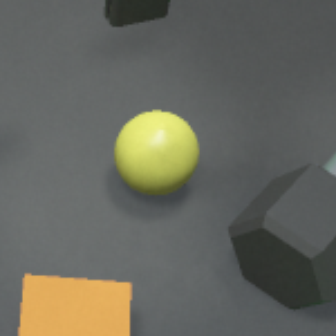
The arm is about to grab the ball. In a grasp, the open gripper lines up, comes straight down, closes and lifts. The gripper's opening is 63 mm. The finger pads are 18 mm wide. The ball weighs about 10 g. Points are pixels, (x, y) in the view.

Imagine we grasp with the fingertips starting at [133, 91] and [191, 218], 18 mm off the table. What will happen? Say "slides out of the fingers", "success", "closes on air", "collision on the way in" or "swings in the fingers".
success
